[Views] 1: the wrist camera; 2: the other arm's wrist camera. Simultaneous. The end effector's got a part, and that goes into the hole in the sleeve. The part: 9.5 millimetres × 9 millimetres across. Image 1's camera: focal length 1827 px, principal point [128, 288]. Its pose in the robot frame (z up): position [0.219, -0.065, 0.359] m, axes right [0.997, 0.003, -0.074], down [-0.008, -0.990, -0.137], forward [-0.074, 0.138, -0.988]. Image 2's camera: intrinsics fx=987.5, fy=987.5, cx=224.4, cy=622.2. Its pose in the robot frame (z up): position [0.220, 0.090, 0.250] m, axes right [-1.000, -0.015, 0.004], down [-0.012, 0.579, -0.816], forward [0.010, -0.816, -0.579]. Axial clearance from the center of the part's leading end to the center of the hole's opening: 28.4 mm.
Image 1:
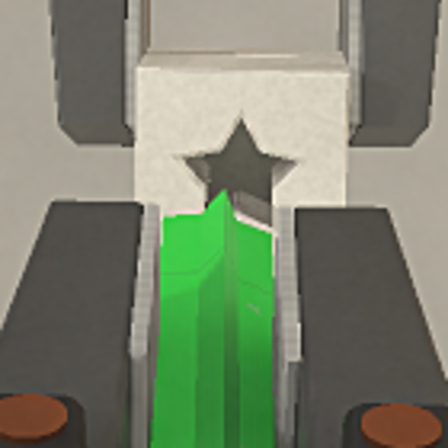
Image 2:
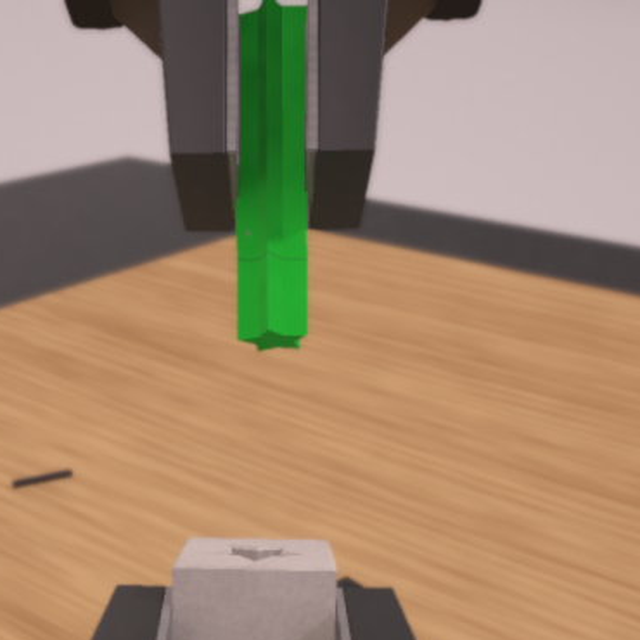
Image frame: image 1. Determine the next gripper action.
Swing the part's rear end 16 degrees toward the top of the picture, pivoting on its tip. Twist it 9 degrees anticlockwise, as seen from its rear end. Shift the part 1.9 mm to the right. Then guide it straight in.
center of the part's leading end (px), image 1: [214, 240]
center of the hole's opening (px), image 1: [239, 179]
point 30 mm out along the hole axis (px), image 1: [235, 239]
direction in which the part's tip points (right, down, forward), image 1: [0.05, -0.49, 0.87]
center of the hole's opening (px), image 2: [256, 551]
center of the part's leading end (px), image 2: [274, 341]
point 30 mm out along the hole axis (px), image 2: [259, 328]
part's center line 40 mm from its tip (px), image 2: [272, 48]
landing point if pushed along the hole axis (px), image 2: [269, 551]
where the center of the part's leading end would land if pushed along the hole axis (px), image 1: [220, 183]
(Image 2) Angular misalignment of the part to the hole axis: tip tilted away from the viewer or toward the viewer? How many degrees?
toward, 16 degrees
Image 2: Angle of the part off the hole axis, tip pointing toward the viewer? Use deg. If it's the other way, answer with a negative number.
+16
